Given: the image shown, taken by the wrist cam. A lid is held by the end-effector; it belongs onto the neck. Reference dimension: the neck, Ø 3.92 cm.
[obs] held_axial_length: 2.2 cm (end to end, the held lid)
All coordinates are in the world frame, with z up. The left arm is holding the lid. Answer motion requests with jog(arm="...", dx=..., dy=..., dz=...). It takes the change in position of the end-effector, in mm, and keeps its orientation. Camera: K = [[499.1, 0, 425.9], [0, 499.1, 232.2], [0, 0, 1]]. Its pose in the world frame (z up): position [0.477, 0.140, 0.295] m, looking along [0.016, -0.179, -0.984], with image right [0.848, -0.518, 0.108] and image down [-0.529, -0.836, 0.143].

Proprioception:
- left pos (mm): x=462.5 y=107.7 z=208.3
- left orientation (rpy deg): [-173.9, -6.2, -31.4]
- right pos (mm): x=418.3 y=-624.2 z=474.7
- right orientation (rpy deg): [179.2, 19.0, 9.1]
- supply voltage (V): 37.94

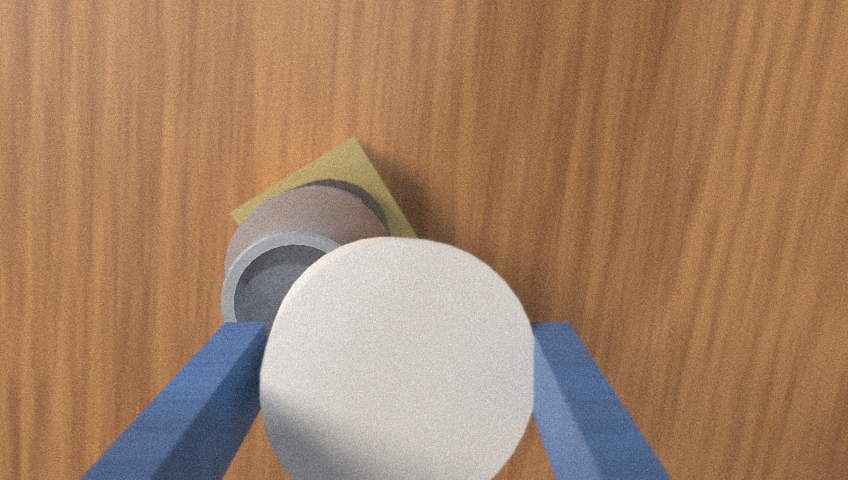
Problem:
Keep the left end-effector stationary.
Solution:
jog(arm="left", dx=0.0, dy=0.0, dz=0.0)
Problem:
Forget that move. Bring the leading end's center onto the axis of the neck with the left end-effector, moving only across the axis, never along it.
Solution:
jog(arm="left", dx=-19.8, dy=11.2, dz=0.0)
